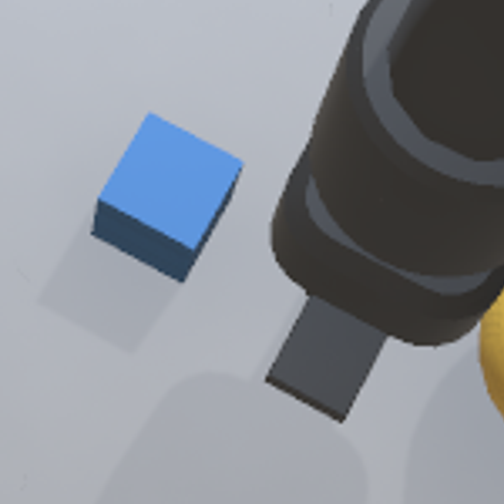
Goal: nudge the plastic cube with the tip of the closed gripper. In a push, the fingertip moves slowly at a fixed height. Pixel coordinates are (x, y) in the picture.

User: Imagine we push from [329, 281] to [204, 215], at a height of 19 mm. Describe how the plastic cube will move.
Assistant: It slides along with almost no turn.
